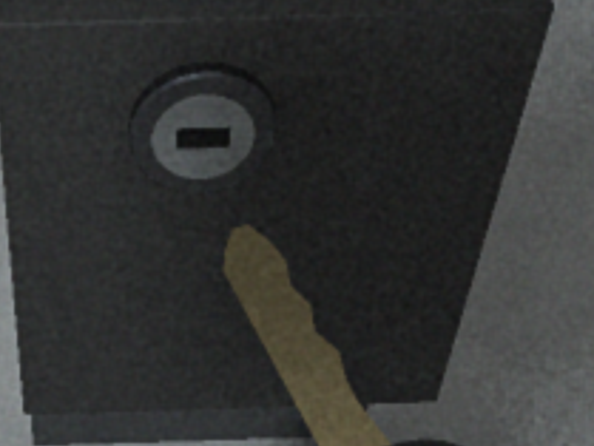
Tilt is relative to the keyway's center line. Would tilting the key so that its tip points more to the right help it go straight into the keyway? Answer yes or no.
yes
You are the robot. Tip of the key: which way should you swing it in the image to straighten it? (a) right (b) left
a
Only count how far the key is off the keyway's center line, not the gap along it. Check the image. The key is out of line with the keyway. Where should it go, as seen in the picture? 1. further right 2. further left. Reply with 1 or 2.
2
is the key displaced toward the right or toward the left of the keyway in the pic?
toward the right
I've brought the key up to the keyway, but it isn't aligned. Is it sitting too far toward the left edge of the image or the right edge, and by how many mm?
The right edge, 3 mm
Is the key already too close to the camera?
Yes
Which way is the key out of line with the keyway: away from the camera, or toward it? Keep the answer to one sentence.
It is out of line toward the camera.
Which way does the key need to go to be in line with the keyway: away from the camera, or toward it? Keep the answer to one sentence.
It needs to go away from the camera.
